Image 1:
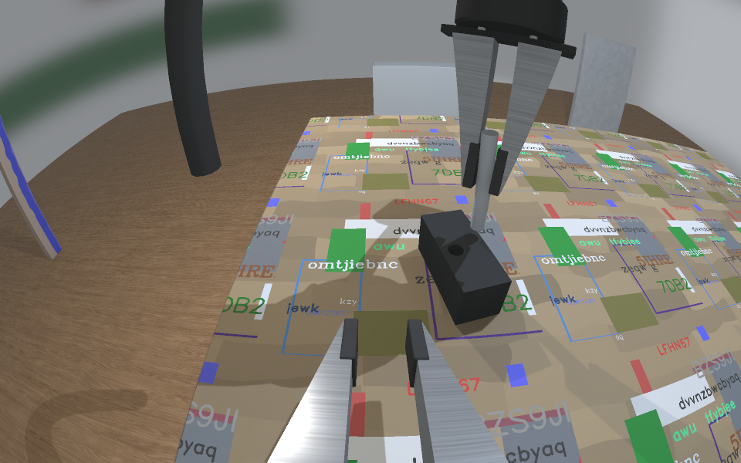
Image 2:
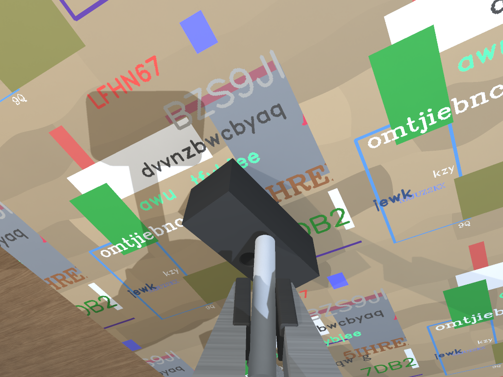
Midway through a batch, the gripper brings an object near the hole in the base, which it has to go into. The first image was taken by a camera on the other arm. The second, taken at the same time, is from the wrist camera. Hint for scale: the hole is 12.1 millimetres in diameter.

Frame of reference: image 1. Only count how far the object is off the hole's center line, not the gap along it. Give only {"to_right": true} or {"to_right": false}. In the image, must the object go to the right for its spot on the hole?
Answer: {"to_right": false}
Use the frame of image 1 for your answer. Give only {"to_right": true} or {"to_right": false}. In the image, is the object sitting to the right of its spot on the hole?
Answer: {"to_right": true}
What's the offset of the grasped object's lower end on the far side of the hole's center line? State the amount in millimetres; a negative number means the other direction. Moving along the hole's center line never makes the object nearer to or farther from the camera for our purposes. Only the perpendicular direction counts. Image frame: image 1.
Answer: 22.3
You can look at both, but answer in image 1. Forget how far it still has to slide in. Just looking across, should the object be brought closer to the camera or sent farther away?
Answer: closer
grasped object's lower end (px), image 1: (477,226)
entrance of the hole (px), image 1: (456,249)
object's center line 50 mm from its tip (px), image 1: (485,169)
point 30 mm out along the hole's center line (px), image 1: (462,217)
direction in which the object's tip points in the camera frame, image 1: [0.06, 0.77, 0.63]
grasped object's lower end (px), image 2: (265,242)
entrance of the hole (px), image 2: (249,259)
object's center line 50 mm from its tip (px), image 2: (263,318)
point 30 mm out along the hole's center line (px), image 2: (248,298)
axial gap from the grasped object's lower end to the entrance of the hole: 8.6 mm
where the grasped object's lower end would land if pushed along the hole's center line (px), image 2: (264,232)
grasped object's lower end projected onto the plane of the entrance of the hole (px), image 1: (475,235)
